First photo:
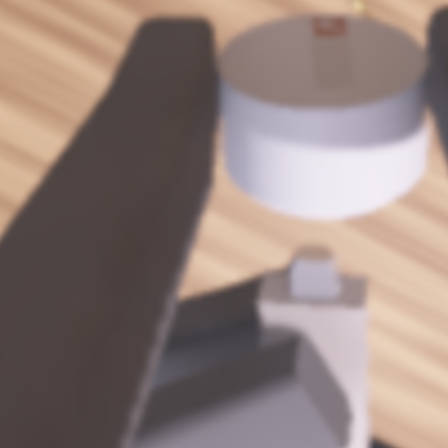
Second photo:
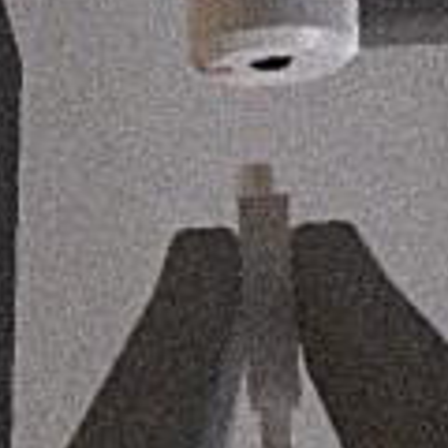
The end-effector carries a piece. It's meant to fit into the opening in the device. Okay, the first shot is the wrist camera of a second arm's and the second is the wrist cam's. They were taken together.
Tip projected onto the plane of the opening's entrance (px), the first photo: (310, 156)
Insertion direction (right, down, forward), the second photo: [-0.04, -0.99, 0.15]
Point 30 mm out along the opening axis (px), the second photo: (287, 263)
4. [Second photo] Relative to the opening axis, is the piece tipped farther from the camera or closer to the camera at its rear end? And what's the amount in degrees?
0°
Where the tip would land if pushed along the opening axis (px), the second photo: (253, 64)
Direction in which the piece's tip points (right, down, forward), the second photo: [-0.05, -0.99, 0.15]
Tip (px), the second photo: (259, 165)
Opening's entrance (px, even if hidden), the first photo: (309, 169)
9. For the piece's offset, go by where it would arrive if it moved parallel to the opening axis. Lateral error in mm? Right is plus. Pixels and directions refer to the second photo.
-3 mm
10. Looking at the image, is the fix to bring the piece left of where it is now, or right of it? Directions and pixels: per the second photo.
The fix is to bring it right.
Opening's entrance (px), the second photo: (274, 63)
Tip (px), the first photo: (313, 254)
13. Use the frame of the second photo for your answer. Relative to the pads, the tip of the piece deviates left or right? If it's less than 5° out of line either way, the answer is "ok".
ok
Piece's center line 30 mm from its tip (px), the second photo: (271, 371)
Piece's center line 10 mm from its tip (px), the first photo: (314, 315)
